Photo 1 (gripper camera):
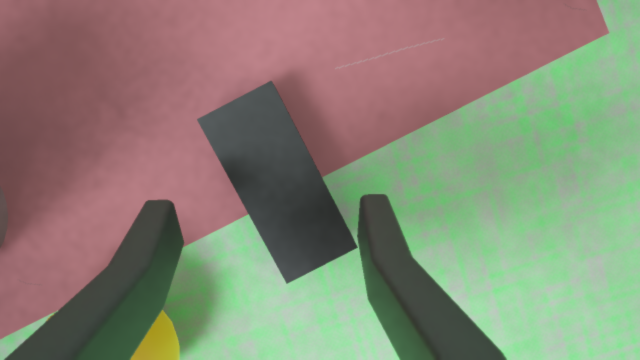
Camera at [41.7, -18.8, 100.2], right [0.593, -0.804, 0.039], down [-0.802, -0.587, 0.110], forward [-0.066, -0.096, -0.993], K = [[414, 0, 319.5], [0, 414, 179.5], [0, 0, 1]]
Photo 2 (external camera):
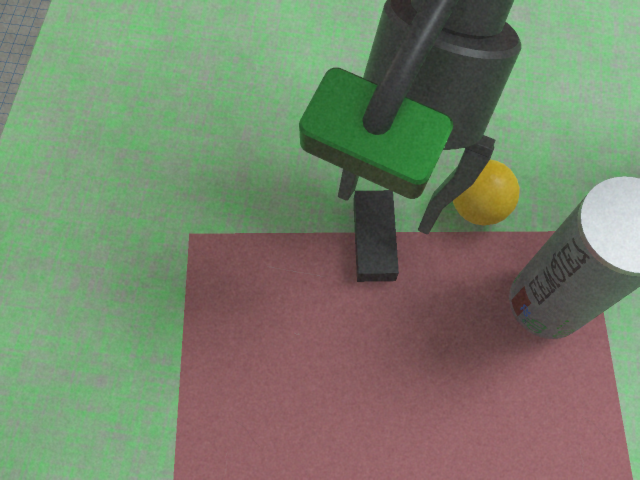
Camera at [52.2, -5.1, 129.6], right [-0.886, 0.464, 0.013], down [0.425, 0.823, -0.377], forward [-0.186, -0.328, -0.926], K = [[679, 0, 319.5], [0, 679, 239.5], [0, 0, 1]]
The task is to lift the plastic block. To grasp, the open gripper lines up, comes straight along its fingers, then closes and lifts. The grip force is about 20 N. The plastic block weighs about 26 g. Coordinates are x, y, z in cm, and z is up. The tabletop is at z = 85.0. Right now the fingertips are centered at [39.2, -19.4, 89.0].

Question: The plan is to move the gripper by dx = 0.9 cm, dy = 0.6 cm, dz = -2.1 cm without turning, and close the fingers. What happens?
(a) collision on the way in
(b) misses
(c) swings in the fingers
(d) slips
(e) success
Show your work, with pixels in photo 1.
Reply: Open fingertips: [199, 176] and [351, 172]
Their height above the table: 1.9 cm
Way in: clear.
The fingers overlap it by 0.3 cm from their tips.
They meet a corner or a slope.
That's too steep for friction to hold.
Answer: d
